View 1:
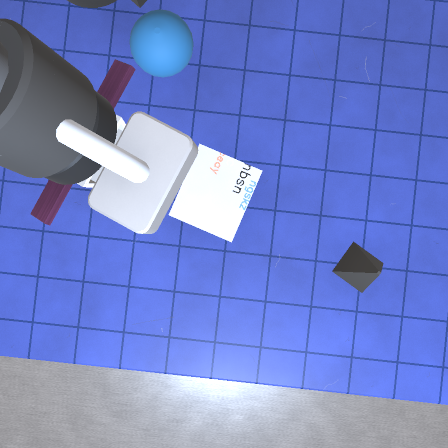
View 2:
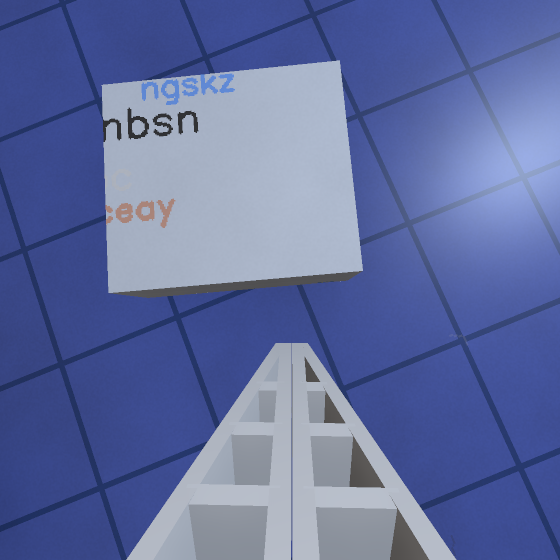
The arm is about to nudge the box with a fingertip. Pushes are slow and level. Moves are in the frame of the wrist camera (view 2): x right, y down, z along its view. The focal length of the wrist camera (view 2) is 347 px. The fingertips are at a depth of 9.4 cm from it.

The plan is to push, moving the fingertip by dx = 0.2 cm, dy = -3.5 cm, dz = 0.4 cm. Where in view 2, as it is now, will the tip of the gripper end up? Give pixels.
(297, 240)

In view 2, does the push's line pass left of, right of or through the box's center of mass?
Right of it

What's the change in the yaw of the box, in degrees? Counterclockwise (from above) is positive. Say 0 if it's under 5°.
15
